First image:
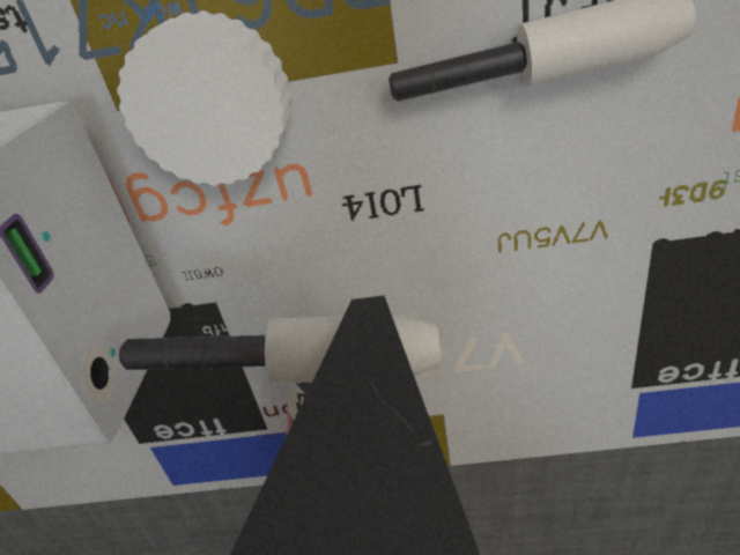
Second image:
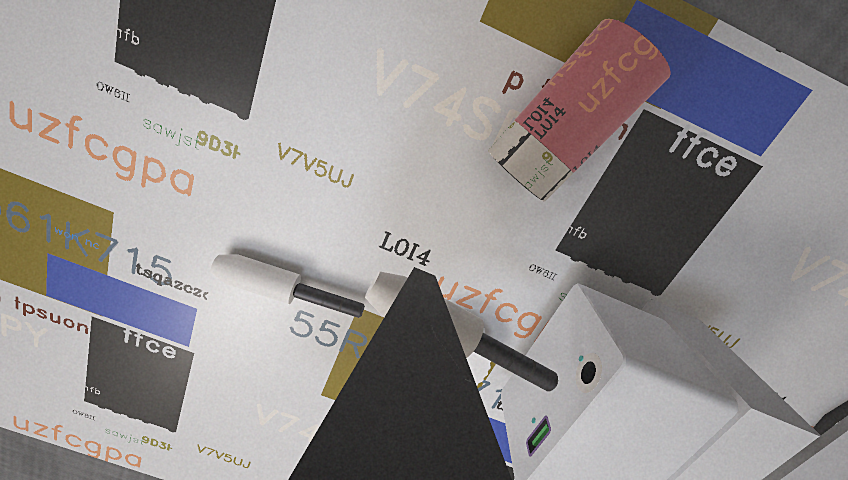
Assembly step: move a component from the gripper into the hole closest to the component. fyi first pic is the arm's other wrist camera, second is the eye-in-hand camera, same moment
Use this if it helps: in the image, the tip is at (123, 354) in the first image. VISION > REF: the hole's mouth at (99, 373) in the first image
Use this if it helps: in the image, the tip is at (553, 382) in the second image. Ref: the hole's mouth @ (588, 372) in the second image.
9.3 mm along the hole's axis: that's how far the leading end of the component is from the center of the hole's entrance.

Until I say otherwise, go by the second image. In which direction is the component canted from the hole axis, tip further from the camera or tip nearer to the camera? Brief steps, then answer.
Tip at (553, 382)
50 mm back along its center line: (413, 306)
If it were straight, that would be at (403, 323)
The difference has a component of 1.6 px nearer to the camera
At about 0.5 px/mm, that's 1.6 / 0.5 = 3.2 mm
Its tail end leans asin(3.2 / 50) = 4° that way, so its tip points further from the camera
Answer: Further
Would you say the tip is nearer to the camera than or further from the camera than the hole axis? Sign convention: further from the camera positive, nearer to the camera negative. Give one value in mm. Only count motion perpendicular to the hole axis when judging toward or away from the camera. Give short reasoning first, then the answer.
The second image: tip at (553, 382), hole at (588, 372)
The first image: tip at (123, 354), hole at (99, 373)
Let g be the gap along the axis, d the offset away from the second image's camera, and s the offset downward in the second image
s ≈ 6.8 mm
In the second image it looks 8.3 mm out along the axis: 0.83 g + 0.55 d - 0.02 s = 8.3
In the first image it looks -3.1 mm across the axis (down is positive): -0.96 d - 0.28 s = -3.1
Solving: g = 9.3 mm, d = 1.2 mm
Answer: 1.2
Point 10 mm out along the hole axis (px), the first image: (144, 367)
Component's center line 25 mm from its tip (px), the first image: (246, 351)
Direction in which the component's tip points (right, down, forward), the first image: [-1.00, 0.03, 0.01]
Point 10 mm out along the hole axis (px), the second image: (559, 361)
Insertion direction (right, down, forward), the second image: [0.92, 0.39, 0.10]
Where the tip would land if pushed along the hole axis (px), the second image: (579, 393)
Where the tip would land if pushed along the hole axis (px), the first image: (81, 359)
